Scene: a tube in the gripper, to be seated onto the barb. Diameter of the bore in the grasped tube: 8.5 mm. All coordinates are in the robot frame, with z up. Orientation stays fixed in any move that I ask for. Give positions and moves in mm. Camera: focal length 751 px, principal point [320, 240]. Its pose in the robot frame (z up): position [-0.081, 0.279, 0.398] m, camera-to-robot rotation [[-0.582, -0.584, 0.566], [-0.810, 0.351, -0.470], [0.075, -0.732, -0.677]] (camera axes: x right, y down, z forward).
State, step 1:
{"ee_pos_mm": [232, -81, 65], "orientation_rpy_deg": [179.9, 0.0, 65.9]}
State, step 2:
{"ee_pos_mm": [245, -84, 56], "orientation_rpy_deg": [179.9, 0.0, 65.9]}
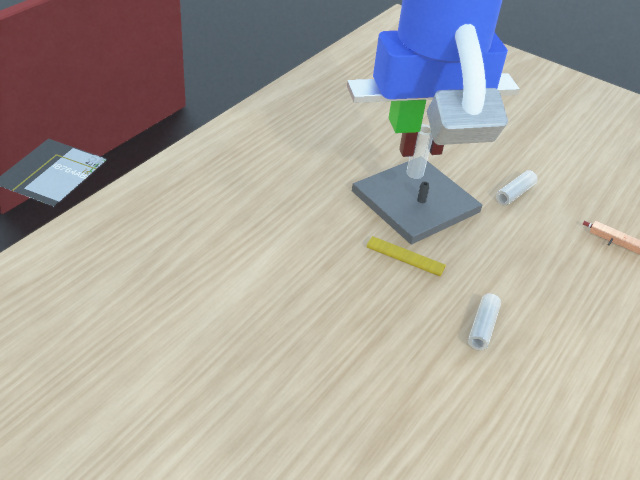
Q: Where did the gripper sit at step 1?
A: [232, -81, 65]

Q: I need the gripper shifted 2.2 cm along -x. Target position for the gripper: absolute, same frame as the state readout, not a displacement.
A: [223, -84, 56]

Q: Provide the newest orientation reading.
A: [179.9, 0.0, 65.9]
